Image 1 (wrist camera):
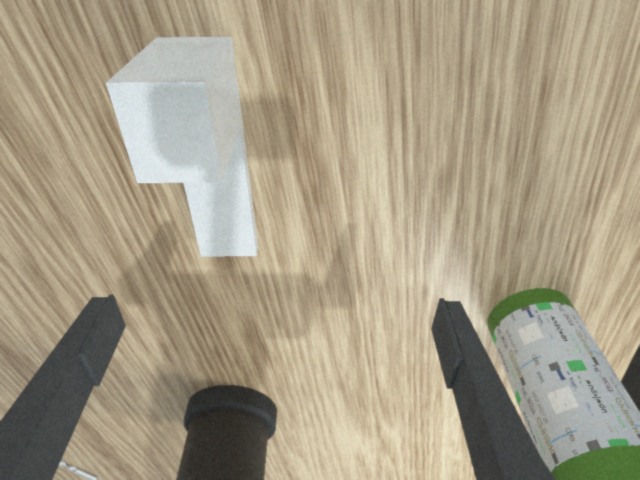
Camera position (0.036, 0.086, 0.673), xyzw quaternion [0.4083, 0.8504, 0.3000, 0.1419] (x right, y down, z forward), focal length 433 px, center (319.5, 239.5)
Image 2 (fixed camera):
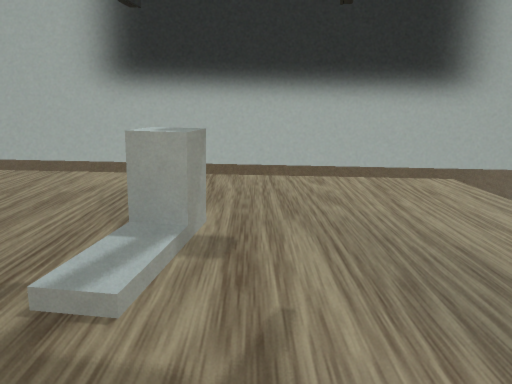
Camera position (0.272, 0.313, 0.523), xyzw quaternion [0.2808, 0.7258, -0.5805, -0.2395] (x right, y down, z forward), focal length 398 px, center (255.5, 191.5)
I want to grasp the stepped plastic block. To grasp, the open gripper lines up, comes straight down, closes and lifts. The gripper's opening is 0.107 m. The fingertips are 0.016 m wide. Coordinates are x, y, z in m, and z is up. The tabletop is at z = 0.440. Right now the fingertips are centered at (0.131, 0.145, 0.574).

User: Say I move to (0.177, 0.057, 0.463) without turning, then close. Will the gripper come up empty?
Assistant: Yes.
